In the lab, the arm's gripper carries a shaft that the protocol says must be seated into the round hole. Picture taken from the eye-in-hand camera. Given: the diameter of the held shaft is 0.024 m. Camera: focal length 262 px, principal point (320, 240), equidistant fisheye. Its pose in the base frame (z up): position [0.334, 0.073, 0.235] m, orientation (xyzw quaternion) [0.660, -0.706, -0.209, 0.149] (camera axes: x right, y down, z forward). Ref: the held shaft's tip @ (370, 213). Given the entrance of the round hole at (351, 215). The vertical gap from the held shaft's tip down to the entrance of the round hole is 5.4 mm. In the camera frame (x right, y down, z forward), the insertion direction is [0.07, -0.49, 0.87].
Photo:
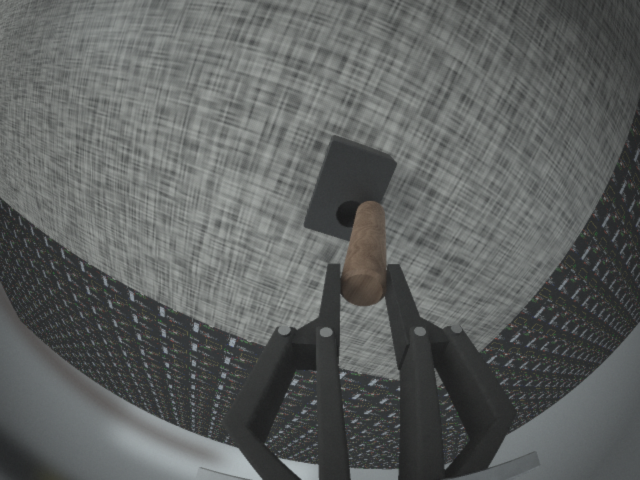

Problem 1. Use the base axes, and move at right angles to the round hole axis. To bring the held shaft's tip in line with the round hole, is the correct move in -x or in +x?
-x
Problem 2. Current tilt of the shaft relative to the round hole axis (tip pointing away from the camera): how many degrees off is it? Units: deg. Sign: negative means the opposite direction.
4
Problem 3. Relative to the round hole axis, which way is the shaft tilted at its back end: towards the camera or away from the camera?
Towards
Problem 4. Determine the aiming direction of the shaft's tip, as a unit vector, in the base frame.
[-0.05, -0.14, -0.99]
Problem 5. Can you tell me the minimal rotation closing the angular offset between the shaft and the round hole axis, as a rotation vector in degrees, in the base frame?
[8, -3, 0]
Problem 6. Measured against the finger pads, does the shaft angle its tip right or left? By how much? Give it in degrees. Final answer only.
Right, 8 degrees
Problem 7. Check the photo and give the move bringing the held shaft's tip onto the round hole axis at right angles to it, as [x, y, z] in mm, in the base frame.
[-3.0, 16.4, 0.0]
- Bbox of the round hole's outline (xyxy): [336, 201, 365, 228]
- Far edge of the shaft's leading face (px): (372, 224)
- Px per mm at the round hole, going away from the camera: 1.1
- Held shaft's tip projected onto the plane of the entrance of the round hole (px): (370, 211)
